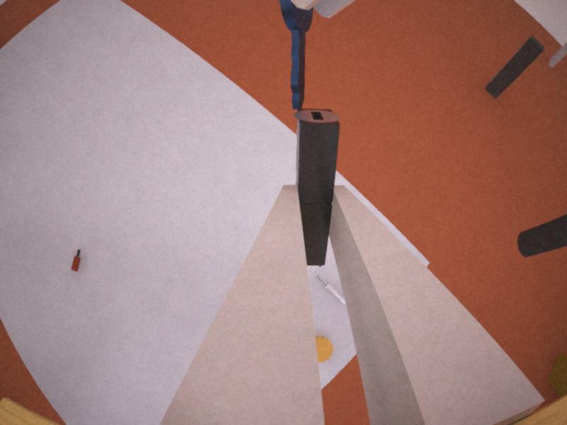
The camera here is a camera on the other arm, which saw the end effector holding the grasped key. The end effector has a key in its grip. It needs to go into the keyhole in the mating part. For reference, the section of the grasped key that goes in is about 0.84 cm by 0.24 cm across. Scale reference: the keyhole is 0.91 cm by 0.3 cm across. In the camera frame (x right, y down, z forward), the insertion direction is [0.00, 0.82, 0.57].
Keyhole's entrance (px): (317, 115)
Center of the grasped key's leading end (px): (297, 108)
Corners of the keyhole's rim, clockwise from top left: (310, 111), (320, 112), (323, 120), (313, 119)
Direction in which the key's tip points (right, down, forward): [0.00, 0.86, 0.50]
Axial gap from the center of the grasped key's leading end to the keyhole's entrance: 0.0007 m
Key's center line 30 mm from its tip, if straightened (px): (298, 16)
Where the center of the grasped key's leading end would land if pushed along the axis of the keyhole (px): (297, 110)
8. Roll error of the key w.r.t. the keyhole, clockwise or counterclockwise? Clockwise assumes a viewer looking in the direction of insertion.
Clockwise
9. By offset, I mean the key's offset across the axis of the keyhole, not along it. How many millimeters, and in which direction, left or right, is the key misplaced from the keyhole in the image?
6.3 mm, left
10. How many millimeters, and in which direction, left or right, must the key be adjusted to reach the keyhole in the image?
6.3 mm, right
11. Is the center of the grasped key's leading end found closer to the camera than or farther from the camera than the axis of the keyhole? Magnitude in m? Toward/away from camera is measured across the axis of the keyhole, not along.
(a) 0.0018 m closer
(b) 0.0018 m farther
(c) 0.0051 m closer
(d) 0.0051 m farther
d
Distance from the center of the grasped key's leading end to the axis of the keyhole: 0.0081 m
